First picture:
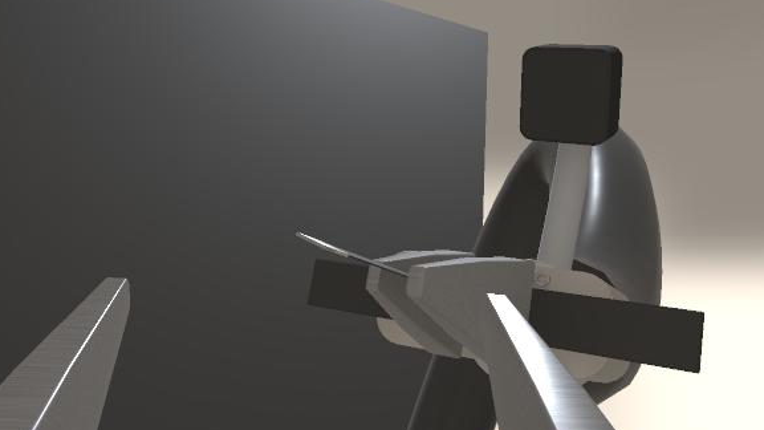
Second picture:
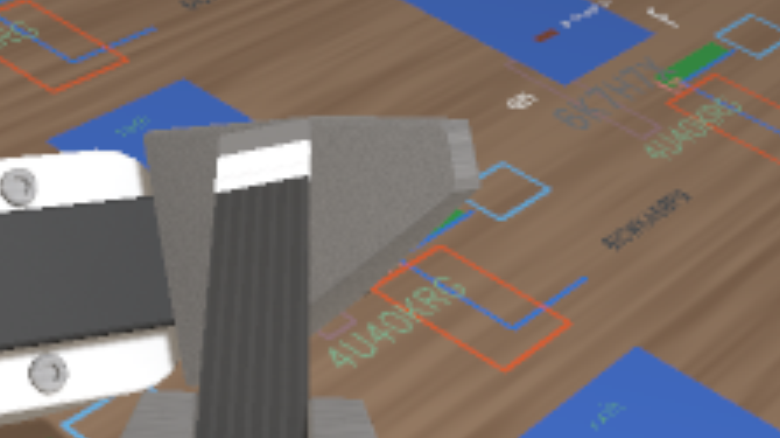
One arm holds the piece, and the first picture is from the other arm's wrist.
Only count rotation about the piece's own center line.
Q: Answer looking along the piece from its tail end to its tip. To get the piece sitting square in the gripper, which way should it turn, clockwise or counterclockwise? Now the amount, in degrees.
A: Clockwise, 15 degrees
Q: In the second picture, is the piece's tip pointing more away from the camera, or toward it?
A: Away
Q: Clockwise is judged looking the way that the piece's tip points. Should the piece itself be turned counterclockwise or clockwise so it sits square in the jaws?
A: Clockwise
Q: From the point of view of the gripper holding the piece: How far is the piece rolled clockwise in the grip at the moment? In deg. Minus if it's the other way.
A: -15
